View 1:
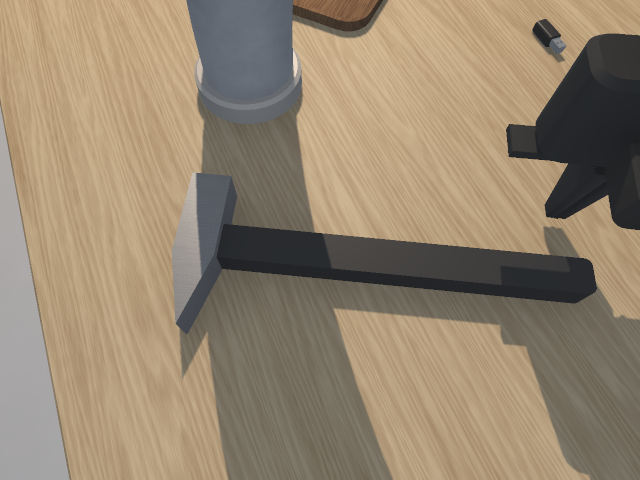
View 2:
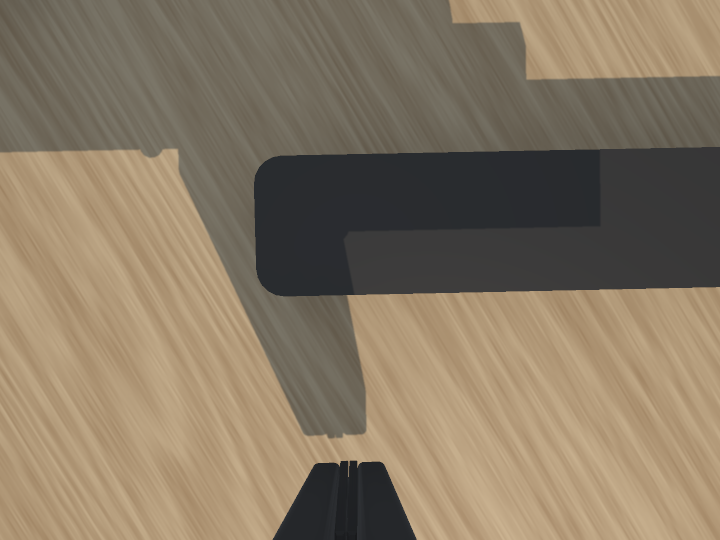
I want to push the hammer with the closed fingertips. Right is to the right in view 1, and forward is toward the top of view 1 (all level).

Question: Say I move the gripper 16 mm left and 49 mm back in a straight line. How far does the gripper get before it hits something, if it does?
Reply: About 34 mm
